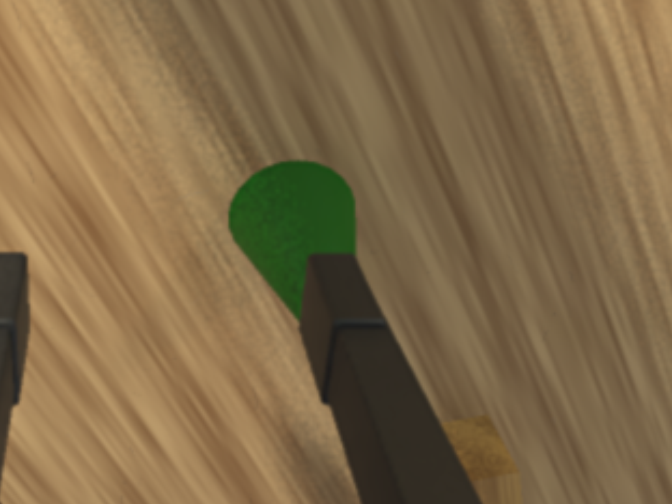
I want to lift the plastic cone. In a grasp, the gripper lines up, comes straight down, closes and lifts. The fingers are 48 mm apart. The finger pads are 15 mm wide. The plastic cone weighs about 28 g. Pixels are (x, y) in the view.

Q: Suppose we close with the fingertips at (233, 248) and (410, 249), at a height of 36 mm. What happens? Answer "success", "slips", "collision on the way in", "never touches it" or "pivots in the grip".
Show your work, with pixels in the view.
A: Way in: clear.
The fingers overlap it by 6 mm from their tips.
They meet a corner or a slope.
That's too steep for friction to hold.
Answer: slips
